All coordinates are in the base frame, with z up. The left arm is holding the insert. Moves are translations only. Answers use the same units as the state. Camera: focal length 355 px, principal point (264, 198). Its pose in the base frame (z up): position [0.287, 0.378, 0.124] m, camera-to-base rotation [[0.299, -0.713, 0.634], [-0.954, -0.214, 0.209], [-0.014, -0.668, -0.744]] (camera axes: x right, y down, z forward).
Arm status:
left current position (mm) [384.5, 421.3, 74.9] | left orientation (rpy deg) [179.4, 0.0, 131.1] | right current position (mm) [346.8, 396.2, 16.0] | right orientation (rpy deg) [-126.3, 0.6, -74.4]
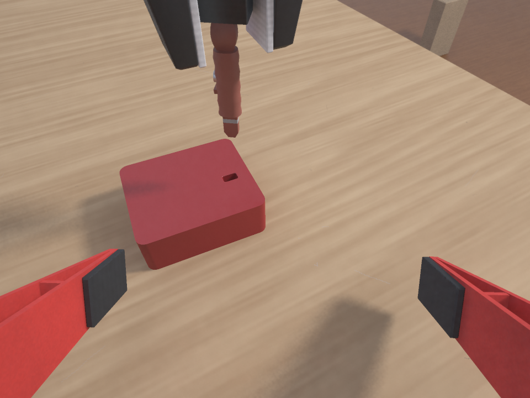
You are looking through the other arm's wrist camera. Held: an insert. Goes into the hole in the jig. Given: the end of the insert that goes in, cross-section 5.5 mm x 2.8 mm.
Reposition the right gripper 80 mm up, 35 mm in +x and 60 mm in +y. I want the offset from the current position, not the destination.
[35.0, 60.0, 80.0]
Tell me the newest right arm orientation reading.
[-126.3, 0.6, -74.4]
